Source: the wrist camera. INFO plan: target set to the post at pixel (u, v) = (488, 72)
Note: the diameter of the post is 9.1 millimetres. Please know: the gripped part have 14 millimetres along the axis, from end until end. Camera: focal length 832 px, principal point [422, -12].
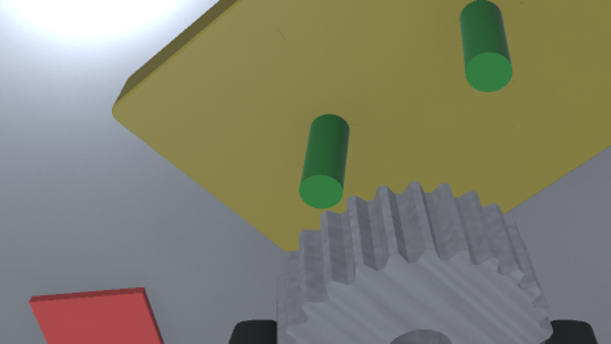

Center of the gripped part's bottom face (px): [404, 282]
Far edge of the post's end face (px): [489, 92]
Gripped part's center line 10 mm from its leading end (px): [414, 332]
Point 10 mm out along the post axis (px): [493, 103]
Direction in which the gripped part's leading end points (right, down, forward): [-0.16, -0.44, 0.88]
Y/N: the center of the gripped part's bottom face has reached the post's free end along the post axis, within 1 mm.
No
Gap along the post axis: 37.1 mm
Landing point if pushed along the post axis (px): [406, 137]
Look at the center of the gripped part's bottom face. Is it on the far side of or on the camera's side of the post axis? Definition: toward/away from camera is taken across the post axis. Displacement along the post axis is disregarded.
Far side
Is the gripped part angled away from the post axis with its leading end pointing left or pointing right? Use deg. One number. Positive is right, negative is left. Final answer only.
-9
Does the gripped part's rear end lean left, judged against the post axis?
No
